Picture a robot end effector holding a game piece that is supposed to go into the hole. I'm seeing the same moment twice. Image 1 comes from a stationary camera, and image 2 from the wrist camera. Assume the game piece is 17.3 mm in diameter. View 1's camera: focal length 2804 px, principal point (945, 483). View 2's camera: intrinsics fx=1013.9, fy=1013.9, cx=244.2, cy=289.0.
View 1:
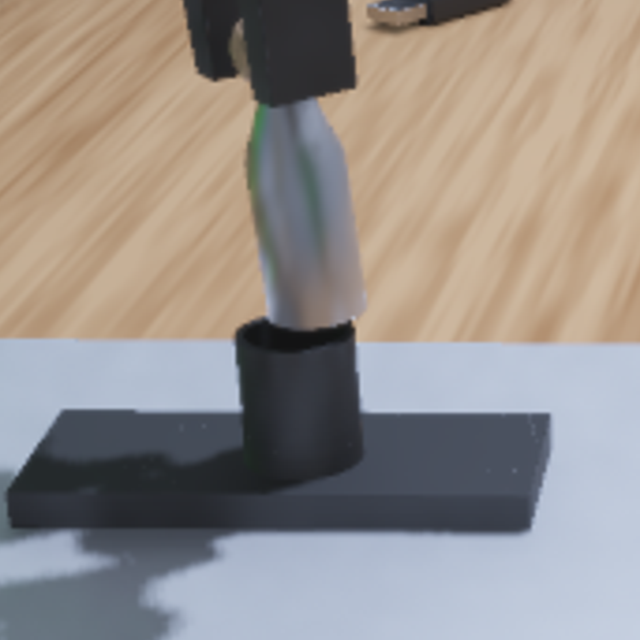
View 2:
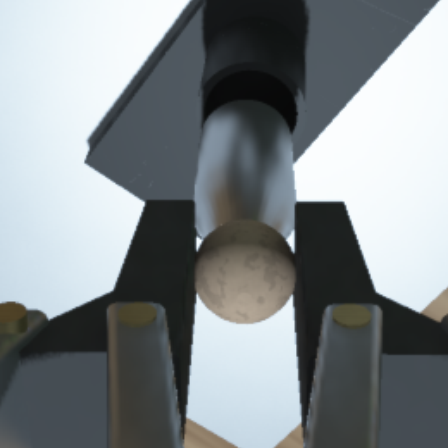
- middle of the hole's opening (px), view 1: (294, 332)
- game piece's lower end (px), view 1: (318, 313)
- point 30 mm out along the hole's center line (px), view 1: (281, 170)
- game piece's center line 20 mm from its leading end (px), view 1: (302, 206)
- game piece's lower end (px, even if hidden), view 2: (245, 142)
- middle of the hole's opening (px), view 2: (250, 114)
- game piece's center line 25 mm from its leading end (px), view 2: (245, 201)
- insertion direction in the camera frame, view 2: [0.04, -0.57, 0.82]
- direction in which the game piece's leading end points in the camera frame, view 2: [0.00, -0.52, 0.85]
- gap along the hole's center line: 2.8 mm
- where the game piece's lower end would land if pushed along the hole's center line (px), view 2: (246, 135)
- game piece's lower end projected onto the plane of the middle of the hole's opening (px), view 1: (319, 328)
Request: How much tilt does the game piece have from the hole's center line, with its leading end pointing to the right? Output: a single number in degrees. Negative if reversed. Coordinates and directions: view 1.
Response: +4
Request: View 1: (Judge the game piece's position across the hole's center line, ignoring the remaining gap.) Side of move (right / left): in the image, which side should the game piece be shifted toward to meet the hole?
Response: Left
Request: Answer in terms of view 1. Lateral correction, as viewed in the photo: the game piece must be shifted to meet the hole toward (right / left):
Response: Left
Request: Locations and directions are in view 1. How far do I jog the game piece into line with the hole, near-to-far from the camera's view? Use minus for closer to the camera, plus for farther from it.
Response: -1.1 mm
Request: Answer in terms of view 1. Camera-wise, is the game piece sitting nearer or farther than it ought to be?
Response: farther
